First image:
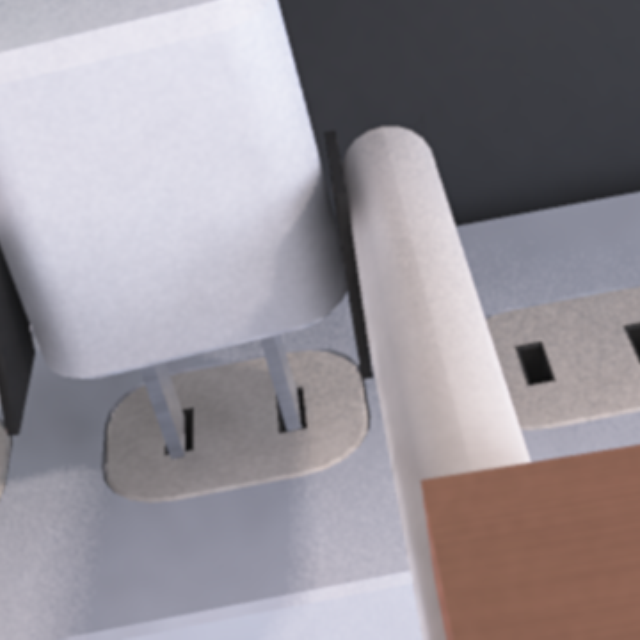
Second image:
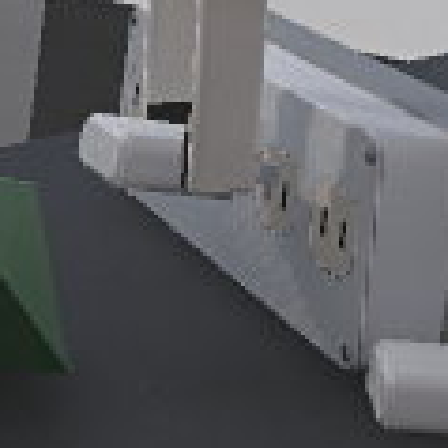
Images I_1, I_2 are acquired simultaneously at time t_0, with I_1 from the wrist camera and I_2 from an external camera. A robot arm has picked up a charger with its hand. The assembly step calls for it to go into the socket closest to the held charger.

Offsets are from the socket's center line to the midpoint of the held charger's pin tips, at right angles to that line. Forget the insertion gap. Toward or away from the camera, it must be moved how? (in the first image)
Away from the camera
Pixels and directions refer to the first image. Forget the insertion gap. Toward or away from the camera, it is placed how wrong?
Too much toward the camera
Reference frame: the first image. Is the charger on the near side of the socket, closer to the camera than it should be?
Yes
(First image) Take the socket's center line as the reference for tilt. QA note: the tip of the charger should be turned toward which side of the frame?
Left
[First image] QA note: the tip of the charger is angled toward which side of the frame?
Right
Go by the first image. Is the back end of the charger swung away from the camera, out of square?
No
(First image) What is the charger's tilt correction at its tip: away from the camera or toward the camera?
The tip needs 6° toward the camera.
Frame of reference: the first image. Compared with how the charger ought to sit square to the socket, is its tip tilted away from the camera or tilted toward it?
Away from the camera
